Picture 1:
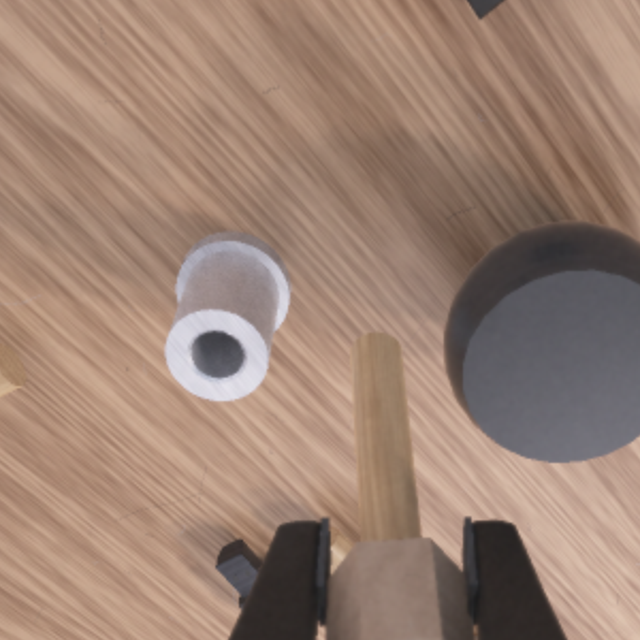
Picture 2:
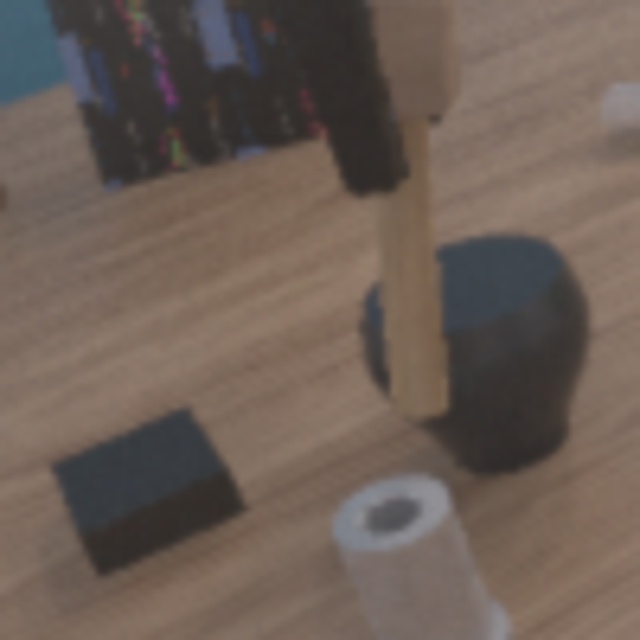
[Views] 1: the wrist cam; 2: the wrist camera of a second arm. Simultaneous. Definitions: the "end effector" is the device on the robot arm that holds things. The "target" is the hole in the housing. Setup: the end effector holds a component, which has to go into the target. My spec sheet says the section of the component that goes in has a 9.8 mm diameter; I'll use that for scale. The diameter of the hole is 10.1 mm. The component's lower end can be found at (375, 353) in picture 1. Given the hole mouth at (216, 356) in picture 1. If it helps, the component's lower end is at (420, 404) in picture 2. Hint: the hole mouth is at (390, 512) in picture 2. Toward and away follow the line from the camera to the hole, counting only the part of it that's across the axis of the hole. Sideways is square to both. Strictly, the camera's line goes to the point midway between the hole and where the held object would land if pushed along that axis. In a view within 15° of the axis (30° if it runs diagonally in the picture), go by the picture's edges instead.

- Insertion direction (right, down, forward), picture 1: [0.01, -0.63, 0.77]

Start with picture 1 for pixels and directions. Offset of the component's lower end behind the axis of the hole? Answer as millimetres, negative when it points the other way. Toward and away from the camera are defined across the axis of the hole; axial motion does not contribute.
-6.8

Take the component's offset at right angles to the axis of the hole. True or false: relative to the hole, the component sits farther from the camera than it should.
False
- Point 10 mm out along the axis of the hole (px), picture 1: (209, 383)

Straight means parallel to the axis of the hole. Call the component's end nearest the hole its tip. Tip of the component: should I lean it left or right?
Right.

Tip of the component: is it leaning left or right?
Left.
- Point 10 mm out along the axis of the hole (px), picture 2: (370, 460)
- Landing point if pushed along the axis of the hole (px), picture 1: (375, 350)
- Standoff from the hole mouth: 1.1 mm
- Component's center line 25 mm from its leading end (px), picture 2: (408, 271)

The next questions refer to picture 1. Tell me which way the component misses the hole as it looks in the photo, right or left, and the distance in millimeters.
Right, 29.3 millimeters

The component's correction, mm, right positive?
-29.3 mm

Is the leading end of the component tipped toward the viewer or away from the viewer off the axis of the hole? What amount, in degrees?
Toward, 10 degrees
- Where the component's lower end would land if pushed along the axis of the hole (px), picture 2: (422, 409)

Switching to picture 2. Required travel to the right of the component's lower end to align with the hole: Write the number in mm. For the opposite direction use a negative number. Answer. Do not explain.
-10.8
